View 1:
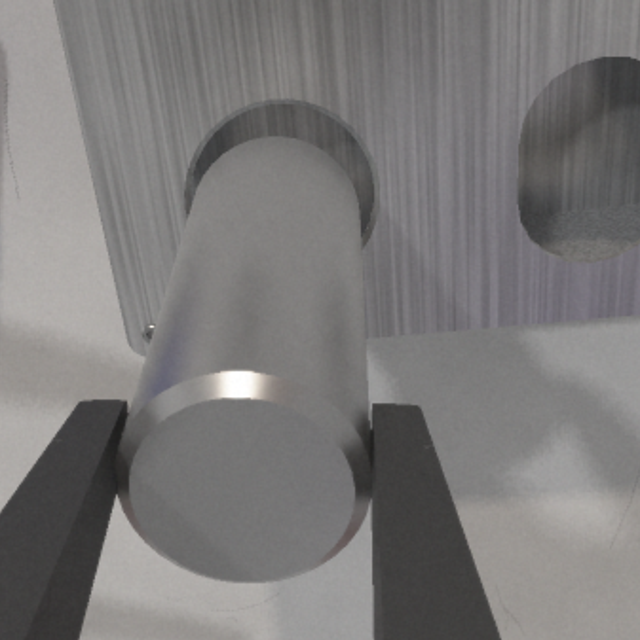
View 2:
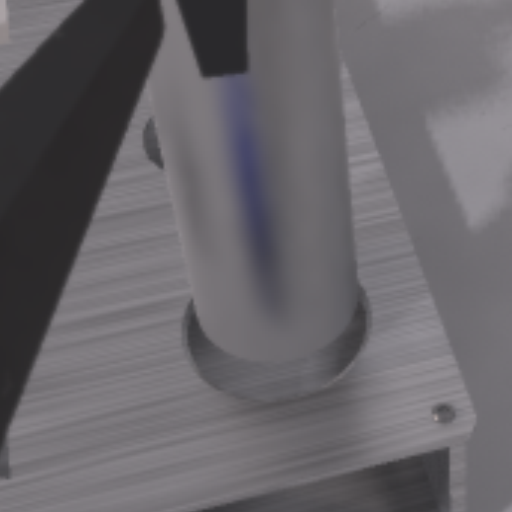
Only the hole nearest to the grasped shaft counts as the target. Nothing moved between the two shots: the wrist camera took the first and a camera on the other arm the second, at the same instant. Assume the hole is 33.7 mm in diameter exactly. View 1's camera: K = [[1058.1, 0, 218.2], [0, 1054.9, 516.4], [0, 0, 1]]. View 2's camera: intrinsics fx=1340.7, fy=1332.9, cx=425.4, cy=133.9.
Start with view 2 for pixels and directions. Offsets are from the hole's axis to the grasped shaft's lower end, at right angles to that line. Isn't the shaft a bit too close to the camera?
Yes

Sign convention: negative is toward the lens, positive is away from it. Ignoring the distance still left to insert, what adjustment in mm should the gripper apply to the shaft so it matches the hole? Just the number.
0.7

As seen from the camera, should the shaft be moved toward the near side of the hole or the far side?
far

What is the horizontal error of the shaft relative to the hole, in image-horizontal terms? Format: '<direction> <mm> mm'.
right 0.8 mm

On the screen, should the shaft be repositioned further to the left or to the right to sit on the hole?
It should be repositioned further to the left.

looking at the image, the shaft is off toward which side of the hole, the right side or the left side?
the right side
